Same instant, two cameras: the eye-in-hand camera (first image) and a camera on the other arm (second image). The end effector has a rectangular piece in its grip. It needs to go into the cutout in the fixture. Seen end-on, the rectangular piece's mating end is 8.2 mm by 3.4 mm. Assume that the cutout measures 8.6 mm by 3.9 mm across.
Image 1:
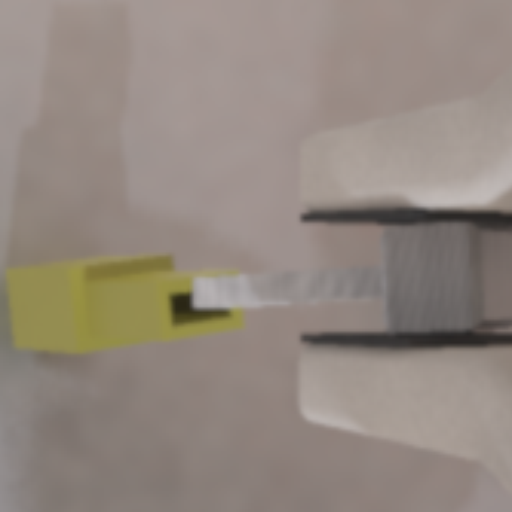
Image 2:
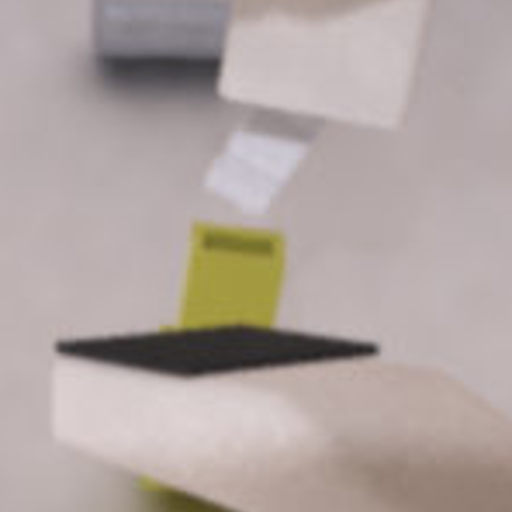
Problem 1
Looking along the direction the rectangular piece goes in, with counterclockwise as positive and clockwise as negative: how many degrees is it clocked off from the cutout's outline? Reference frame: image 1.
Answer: -7°

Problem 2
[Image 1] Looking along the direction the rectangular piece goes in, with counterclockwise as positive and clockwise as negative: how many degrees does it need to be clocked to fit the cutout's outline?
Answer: 7°

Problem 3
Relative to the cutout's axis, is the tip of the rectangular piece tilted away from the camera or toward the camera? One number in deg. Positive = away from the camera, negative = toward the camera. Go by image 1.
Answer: -22

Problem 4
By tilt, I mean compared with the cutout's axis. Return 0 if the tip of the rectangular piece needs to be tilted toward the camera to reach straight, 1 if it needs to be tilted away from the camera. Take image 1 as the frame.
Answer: 1

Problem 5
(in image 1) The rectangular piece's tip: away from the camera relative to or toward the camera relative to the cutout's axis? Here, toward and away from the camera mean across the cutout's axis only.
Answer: toward

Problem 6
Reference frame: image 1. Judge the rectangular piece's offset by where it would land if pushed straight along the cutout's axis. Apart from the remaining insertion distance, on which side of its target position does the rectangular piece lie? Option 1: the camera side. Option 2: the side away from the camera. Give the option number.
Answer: 1

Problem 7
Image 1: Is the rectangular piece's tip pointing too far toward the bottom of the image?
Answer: Yes

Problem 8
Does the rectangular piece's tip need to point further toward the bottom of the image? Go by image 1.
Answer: No

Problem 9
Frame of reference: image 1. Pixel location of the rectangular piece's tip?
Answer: [212, 292]

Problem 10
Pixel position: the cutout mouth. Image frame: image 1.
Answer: [201, 305]

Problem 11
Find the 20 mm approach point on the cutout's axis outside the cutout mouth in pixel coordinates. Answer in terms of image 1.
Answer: [295, 308]

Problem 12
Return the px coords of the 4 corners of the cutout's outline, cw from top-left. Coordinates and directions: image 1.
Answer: [170, 294], [228, 285], [231, 316], [173, 325]

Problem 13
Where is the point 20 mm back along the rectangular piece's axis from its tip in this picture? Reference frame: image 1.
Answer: [356, 284]

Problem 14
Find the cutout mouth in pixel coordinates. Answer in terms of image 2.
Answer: [238, 243]

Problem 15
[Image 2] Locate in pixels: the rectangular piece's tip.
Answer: [230, 196]

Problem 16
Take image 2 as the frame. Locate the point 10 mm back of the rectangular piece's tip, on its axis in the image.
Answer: [271, 139]

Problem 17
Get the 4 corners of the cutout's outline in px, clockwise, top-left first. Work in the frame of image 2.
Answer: [205, 230], [271, 238], [271, 255], [205, 247]

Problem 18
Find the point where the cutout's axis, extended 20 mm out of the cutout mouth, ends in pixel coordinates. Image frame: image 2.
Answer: [262, 111]

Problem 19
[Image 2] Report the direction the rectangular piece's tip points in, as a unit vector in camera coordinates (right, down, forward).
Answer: [-0.47, 0.74, 0.47]

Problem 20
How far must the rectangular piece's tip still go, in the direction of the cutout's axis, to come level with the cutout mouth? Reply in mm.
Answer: 5.7 mm

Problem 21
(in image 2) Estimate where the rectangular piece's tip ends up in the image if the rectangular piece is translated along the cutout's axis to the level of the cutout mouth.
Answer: [224, 233]

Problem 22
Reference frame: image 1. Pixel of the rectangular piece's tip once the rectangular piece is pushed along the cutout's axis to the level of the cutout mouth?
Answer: [187, 292]
